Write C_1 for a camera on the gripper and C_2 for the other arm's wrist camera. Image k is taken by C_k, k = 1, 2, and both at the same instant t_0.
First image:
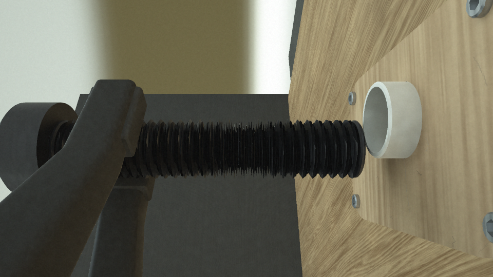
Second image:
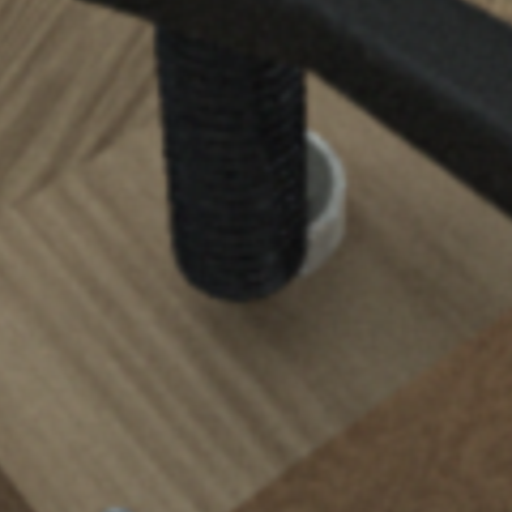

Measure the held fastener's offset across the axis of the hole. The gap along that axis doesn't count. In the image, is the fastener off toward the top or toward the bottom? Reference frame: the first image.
Bottom
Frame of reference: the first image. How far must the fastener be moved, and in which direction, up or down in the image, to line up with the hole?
7.4 mm up
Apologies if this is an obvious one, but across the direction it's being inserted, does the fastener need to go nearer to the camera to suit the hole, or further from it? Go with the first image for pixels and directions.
nearer
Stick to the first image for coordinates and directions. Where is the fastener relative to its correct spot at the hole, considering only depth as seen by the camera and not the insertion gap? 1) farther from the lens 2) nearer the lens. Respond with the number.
1
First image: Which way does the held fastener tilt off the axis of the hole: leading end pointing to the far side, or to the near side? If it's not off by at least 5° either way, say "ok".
ok
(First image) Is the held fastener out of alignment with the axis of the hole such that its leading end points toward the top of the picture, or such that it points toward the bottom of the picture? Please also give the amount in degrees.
0°
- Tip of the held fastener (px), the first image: (356, 148)
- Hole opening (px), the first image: (374, 120)
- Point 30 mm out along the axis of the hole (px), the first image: (252, 120)
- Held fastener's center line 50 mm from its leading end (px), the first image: (169, 148)
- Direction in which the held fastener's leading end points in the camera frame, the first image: [1.00, 0.00, 0.00]
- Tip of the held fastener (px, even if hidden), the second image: (239, 246)
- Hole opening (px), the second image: (264, 181)
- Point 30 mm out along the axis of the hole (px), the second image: (258, 18)
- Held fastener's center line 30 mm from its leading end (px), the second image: (231, 82)
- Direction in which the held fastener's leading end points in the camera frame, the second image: [0.04, 0.70, 0.71]
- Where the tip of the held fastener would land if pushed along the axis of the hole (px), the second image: (240, 256)
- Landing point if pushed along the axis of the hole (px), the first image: (364, 148)
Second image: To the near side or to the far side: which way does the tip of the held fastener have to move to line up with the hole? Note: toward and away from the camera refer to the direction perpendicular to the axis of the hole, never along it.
Far side
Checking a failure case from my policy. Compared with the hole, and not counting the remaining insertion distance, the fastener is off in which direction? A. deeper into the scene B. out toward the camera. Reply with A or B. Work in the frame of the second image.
B
